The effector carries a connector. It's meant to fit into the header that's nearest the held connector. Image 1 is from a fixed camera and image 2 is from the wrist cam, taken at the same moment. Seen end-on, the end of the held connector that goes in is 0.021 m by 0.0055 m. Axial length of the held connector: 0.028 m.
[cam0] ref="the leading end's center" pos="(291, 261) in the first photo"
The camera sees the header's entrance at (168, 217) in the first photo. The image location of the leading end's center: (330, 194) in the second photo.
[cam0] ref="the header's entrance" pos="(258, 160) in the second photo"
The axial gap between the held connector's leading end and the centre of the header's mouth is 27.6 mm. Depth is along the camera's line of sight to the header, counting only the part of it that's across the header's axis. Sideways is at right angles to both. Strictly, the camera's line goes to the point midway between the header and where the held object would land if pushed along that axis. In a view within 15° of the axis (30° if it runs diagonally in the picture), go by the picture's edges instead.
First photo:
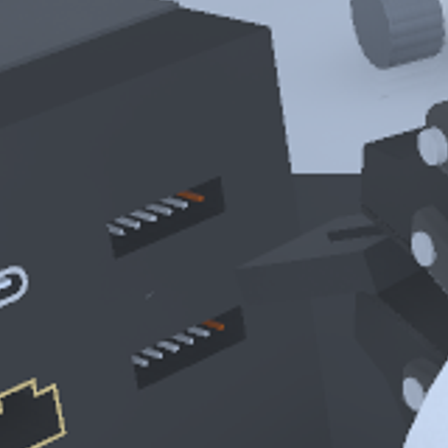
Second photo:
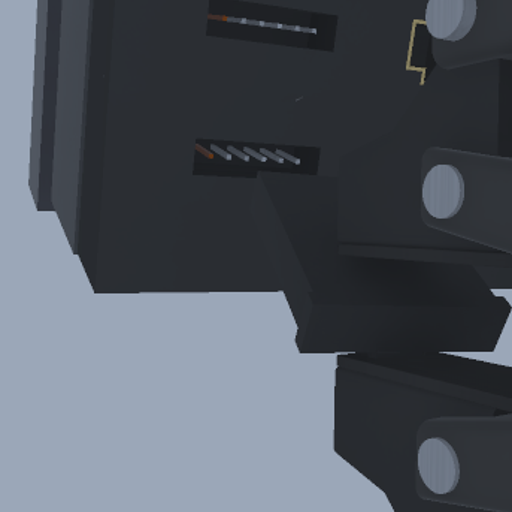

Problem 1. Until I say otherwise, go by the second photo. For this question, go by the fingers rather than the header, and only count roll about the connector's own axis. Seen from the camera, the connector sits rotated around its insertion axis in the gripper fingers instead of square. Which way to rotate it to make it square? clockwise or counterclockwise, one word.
counterclockwise

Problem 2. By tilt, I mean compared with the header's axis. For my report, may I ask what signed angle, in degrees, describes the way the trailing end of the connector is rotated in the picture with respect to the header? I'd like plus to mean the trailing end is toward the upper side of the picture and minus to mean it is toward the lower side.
-17°
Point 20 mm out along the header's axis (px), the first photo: (256, 244)
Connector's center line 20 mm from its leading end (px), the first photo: (386, 247)
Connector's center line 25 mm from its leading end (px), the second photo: (399, 311)
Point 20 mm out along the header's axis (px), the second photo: (305, 188)
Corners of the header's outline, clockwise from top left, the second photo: (196, 138), (320, 147), (316, 181), (192, 174)
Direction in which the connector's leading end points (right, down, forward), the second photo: [-0.28, -0.53, 0.80]
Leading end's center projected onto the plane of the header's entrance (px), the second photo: (260, 155)
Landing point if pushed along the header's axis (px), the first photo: (167, 223)

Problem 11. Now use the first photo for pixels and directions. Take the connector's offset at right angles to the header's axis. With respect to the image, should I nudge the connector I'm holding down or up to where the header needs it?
up

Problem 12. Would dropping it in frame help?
No
